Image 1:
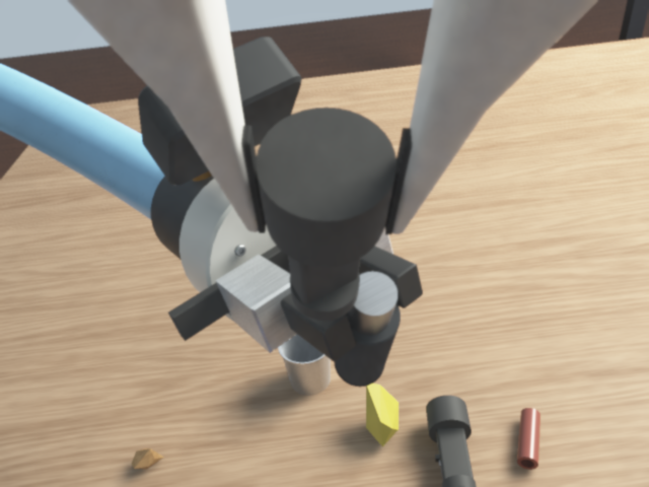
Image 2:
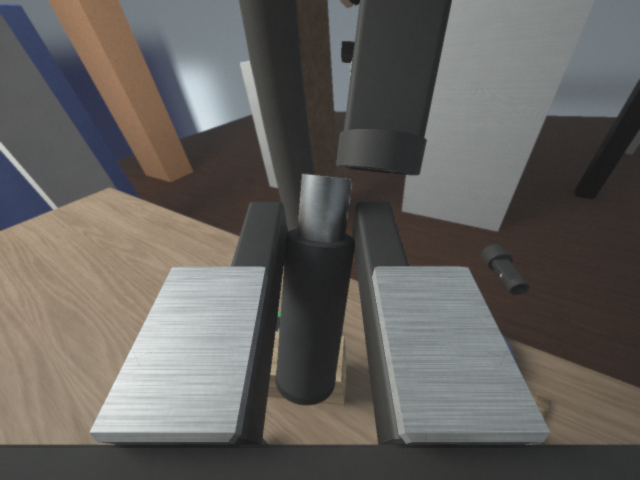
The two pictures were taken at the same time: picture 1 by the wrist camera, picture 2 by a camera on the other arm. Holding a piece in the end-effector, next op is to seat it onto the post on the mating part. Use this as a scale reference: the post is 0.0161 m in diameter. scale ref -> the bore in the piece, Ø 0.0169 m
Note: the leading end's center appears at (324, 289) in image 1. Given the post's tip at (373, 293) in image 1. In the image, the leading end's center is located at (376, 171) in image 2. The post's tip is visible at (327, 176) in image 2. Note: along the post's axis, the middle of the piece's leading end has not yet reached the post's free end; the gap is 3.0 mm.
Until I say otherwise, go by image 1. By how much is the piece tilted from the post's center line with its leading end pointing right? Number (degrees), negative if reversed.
0
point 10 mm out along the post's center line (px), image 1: (376, 280)
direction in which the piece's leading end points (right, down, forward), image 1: [-0.01, 0.48, 0.88]
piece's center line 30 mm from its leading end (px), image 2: (397, 43)
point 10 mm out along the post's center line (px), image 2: (331, 143)
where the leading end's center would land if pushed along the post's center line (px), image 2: (374, 182)
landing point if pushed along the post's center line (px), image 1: (324, 292)
